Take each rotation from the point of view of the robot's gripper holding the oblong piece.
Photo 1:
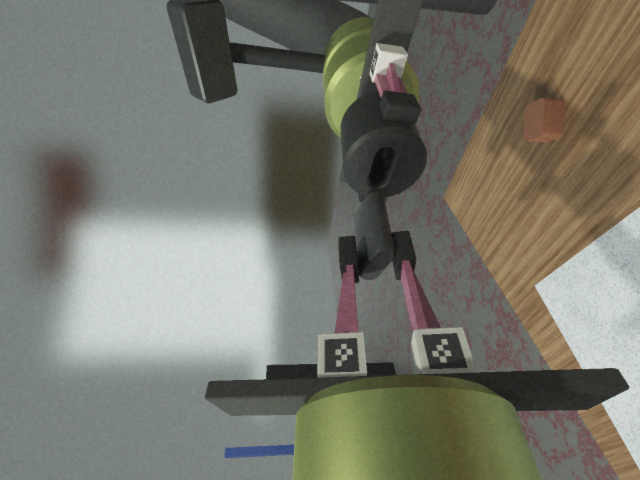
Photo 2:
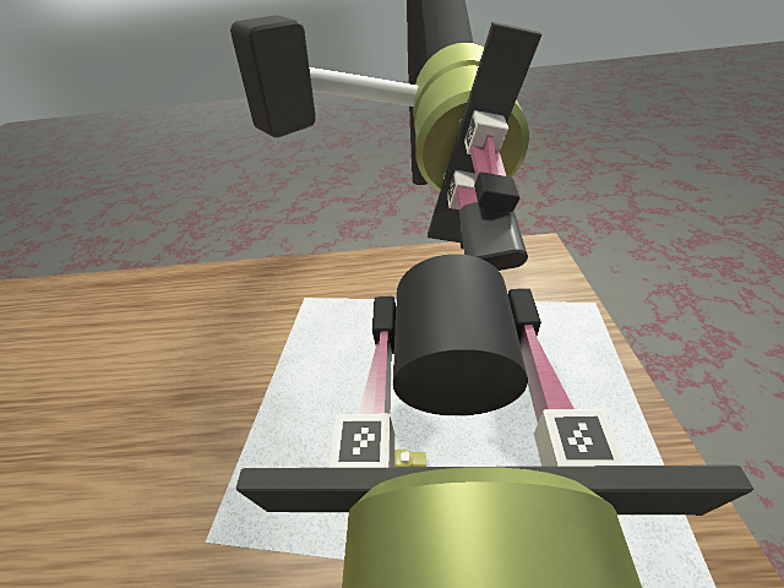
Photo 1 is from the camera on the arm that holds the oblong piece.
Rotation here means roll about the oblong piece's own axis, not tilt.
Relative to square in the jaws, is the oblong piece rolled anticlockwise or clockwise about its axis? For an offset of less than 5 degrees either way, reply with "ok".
clockwise
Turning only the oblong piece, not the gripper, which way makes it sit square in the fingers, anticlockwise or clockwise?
anticlockwise
